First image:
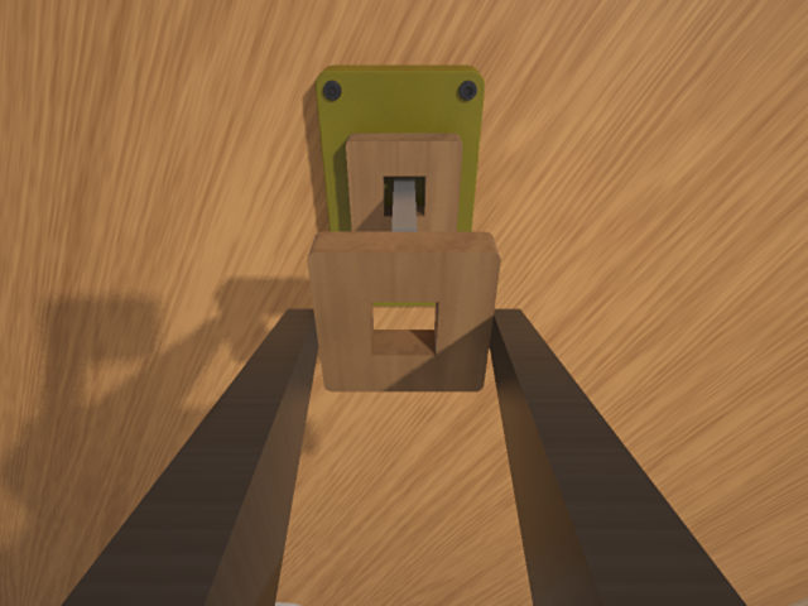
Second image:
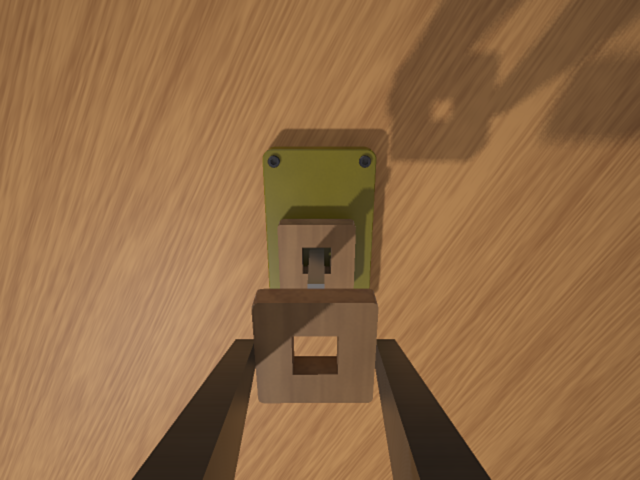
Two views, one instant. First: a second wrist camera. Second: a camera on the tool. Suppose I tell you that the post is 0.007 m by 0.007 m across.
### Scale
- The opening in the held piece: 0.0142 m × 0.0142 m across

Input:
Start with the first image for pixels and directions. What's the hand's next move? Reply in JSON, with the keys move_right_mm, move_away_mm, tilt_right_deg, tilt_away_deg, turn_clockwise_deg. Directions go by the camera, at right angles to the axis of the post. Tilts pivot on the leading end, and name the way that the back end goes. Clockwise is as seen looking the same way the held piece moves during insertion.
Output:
{"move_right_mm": 0.1, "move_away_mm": 0.0, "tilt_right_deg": 0, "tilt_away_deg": 0, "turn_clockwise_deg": 0}
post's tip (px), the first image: [404, 240]
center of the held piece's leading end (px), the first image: [404, 305]
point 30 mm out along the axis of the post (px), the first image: [404, 300]
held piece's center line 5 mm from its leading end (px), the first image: [404, 318]
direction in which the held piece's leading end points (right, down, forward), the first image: [0.00, -0.58, 0.82]
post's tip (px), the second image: [316, 291]
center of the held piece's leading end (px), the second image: [315, 338]
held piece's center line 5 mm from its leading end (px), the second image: [315, 347]
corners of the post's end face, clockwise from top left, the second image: [307, 284], [324, 284], [324, 299], [307, 299]
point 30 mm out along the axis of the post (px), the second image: [315, 335]
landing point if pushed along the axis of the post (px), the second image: [316, 291]
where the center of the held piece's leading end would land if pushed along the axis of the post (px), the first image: [404, 240]
